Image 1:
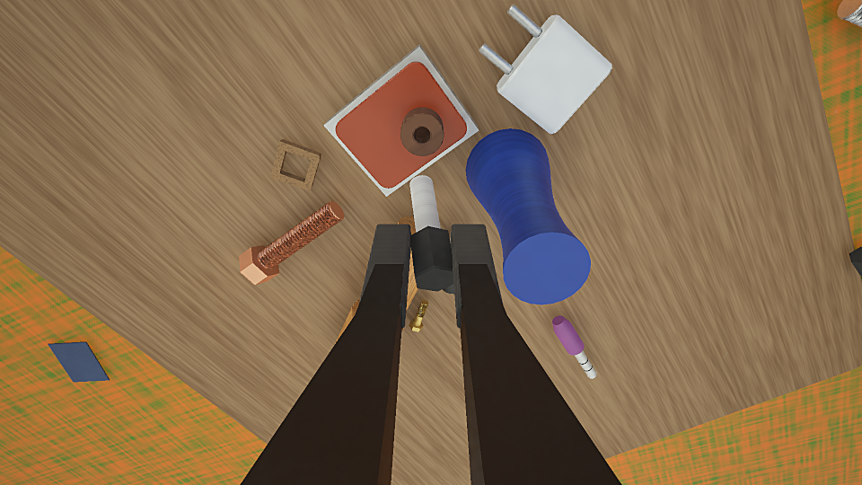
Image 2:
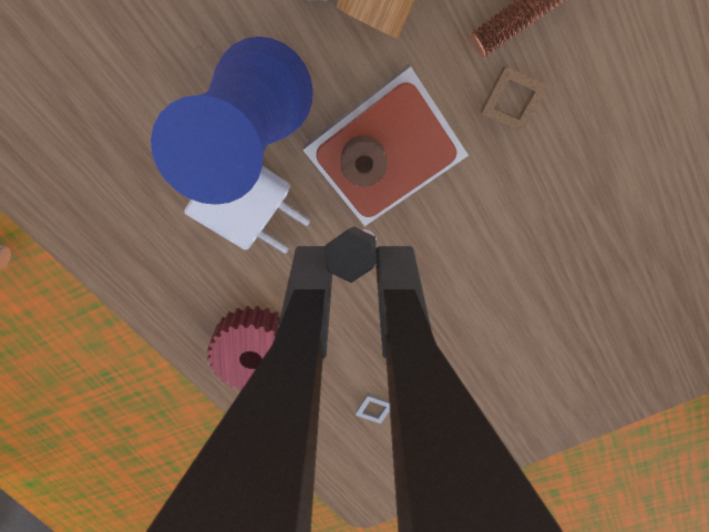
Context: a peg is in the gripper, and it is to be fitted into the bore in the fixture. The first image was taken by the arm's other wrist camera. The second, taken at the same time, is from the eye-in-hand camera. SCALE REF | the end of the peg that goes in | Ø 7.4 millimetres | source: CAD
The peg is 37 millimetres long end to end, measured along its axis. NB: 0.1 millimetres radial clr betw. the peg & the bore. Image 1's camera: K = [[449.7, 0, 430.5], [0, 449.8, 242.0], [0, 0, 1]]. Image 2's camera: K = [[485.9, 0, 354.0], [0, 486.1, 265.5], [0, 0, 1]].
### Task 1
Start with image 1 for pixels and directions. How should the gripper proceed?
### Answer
Swing the peg's rear end 8° left and 20° to the near side, pivoting on its tip. Shift the peg 1 mm left and 4 mm to the far side. Then slide it straight in.
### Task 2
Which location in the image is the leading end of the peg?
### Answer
(421,183)
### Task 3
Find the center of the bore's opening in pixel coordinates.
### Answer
(422,135)
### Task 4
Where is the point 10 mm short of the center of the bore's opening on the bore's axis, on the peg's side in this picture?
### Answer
(421,142)
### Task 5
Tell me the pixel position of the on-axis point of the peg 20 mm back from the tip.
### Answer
(428,231)
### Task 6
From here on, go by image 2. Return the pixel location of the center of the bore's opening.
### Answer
(364,164)
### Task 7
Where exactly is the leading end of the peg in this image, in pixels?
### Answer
(364,241)
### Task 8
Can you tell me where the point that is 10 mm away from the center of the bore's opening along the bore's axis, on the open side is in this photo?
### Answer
(364,172)
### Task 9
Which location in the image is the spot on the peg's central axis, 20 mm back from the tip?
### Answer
(357,248)
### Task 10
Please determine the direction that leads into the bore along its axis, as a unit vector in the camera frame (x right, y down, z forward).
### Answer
[0.00, -0.49, 0.87]
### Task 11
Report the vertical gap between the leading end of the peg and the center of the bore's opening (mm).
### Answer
64
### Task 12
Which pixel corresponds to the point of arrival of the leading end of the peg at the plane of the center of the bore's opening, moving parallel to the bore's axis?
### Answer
(361,174)
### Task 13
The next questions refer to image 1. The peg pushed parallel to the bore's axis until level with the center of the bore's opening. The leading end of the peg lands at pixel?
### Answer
(423,126)
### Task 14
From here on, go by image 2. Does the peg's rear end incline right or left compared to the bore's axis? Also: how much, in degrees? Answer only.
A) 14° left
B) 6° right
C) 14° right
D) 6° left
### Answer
D
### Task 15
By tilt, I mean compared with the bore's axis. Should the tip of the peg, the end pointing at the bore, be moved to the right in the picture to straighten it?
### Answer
No
